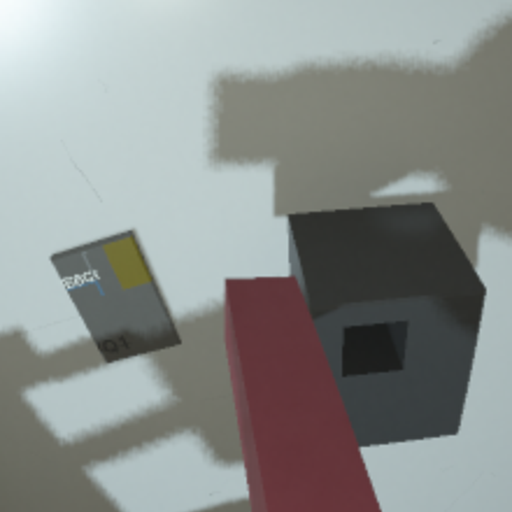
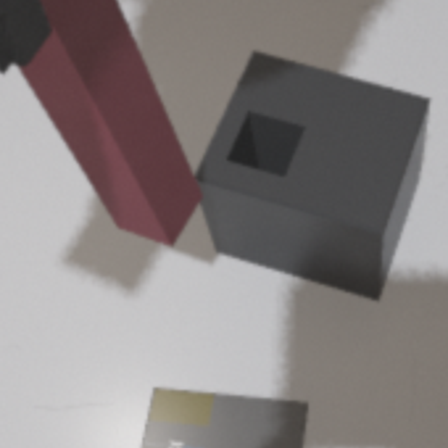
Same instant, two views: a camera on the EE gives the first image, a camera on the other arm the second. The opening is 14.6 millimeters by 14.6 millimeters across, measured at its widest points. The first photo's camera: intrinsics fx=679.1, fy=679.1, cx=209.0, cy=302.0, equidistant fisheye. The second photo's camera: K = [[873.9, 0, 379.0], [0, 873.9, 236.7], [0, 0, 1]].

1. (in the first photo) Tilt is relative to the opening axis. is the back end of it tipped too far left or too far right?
right
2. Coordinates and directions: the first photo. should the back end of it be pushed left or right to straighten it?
left
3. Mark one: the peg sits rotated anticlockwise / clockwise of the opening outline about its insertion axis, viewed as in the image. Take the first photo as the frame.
clockwise
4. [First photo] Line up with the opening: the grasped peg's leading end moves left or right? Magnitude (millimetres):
right, 21.7 mm
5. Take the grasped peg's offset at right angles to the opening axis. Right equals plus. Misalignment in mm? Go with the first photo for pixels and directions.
-21.7 mm
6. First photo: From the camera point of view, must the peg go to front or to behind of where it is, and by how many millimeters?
To behind, 20.2 mm
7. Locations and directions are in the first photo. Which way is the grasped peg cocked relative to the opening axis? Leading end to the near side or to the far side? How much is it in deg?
far side, 6 degrees
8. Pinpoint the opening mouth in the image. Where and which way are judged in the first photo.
x=374, y=349
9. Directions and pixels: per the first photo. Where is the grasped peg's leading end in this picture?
x=259, y=308
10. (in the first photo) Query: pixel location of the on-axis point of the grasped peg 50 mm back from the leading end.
x=303, y=481
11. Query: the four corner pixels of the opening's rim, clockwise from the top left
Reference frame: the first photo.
x=343, y=327, x=408, y=320, x=403, y=370, x=341, y=377
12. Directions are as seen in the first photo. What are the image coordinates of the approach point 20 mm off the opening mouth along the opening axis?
x=395, y=413
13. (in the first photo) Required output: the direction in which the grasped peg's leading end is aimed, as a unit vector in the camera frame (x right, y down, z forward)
[-0.07, -0.49, 0.87]
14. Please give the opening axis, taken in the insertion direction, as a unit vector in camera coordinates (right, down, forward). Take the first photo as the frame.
[-0.03, -0.59, 0.81]
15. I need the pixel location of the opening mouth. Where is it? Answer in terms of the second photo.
x=266, y=143
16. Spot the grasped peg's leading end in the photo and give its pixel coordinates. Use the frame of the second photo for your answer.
x=160, y=212
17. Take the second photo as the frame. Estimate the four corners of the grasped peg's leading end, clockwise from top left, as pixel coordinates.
x=149, y=178, x=203, y=196, x=172, y=247, x=117, y=228
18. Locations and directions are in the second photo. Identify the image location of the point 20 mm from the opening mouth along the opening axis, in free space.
x=258, y=93
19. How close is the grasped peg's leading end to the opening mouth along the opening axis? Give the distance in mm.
1.4 mm
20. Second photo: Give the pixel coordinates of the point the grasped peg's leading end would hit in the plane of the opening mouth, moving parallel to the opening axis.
x=162, y=215
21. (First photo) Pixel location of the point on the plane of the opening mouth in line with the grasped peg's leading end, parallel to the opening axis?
x=258, y=304
